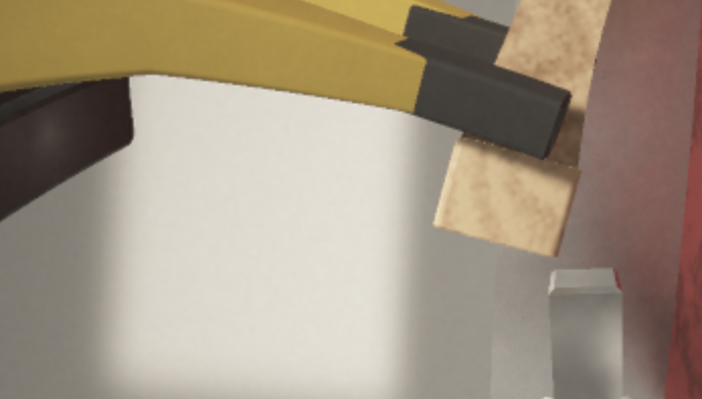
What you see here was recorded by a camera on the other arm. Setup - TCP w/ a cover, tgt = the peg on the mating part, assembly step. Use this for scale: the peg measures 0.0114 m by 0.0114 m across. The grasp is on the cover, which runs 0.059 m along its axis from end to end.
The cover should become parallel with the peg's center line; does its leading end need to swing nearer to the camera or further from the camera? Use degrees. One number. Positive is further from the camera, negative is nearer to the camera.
11
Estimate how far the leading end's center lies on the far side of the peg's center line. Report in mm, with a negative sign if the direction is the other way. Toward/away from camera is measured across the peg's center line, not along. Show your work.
Leading end at [497, 239], peg at [584, 277]
Gap along the axis ≈ 8.2 mm
Pushed straight on, it lands at [500, 290]
Its miss has a component of 8.9 px nearer to the camera
Scale that way ≈ 1.94 px/mm
Offset = 8.9 / 1.94 = 4.6 mm
Answer: -4.6
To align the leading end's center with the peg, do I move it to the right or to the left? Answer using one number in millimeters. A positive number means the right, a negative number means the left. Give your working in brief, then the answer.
Leading end at [497, 239], peg at [584, 277]
Gap along the axis ≈ 8.2 mm
Pushed straight on, it lands at [500, 290]
Its miss has a component of 84.5 px to the left
Scale that way ≈ 6.31 px/mm
Offset = 84.5 / 6.31 = 13.4 mm
Answer: 13.4
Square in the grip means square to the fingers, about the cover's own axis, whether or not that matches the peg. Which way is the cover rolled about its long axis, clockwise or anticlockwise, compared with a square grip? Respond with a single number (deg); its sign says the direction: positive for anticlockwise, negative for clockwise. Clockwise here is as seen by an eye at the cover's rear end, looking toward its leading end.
7
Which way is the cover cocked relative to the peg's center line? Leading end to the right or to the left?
left
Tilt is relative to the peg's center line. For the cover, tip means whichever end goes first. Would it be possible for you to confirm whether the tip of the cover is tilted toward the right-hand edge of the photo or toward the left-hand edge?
It is tilted toward the left-hand edge.
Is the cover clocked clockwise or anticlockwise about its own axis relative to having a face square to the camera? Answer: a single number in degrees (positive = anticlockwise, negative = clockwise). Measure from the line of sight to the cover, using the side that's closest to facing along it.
-1
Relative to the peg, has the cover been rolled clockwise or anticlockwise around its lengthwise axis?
anticlockwise
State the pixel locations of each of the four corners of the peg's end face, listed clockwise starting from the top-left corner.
[555, 269], [612, 268], [616, 286], [554, 287]
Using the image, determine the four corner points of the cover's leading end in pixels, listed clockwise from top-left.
[431, 226], [447, 222], [552, 249], [557, 259]
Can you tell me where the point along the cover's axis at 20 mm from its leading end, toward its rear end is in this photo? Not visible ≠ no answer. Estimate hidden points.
[533, 111]
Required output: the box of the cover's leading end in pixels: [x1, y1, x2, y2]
[431, 222, 557, 259]
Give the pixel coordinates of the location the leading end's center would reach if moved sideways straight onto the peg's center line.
[583, 228]
